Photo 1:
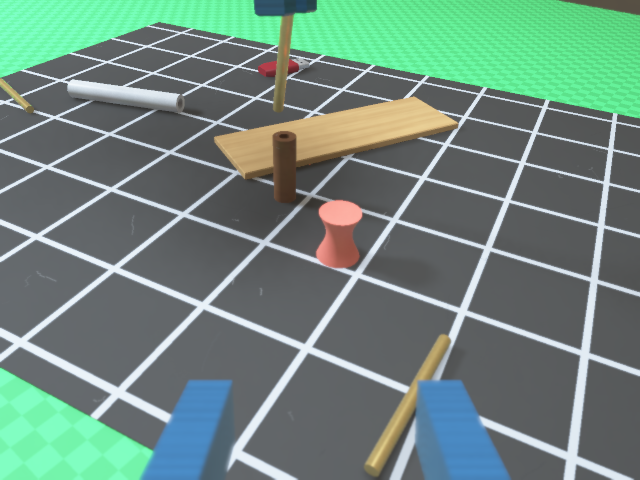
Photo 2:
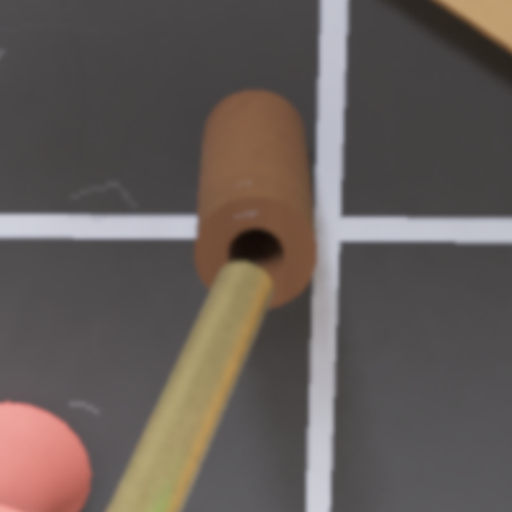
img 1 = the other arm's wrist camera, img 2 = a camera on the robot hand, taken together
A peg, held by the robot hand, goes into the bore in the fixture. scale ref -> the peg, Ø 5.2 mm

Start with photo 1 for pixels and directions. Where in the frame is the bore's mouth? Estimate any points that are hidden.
(284, 136)
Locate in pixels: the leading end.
(278, 108)
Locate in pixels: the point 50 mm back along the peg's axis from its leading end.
(287, 20)
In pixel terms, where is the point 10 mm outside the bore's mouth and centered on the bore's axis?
(284, 118)
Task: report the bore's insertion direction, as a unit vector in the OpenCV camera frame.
[-0.04, 0.79, 0.61]
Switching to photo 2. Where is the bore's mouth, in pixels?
(255, 253)
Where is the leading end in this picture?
(245, 285)
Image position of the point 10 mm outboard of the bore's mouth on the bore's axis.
(256, 293)
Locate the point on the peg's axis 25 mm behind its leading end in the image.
(161, 473)
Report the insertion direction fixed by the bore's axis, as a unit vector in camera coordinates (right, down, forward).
[0.14, -0.37, 0.92]
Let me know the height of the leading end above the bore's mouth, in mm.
14.7 mm
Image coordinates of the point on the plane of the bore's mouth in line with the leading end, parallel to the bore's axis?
(245, 226)
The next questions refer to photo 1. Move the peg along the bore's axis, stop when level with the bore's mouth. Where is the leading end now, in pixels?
(278, 135)
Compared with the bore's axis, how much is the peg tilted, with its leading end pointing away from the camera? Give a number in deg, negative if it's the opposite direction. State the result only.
21
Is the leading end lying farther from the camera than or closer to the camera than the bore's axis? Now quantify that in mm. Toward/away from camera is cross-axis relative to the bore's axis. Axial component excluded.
Farther, 0.6 mm
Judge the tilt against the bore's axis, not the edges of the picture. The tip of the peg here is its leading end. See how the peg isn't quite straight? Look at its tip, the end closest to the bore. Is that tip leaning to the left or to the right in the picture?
Left
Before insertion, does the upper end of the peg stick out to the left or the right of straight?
right
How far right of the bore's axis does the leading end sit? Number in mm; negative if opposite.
-3.0
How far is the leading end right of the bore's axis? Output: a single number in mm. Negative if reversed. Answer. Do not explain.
-3.0
